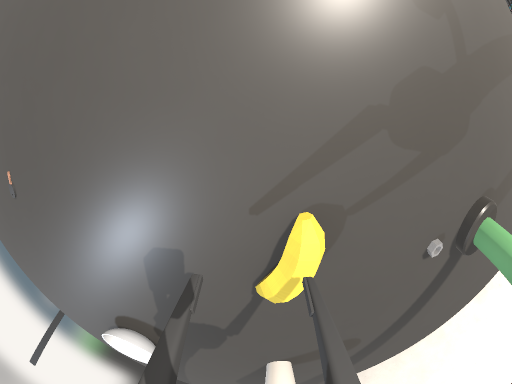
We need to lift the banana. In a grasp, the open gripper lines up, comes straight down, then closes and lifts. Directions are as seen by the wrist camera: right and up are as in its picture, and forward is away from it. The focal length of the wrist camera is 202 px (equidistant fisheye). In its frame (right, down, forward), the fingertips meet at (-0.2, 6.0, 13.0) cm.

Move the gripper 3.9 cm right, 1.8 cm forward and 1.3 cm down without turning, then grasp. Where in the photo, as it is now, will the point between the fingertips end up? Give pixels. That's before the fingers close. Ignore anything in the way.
(302, 283)

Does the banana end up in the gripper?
No.
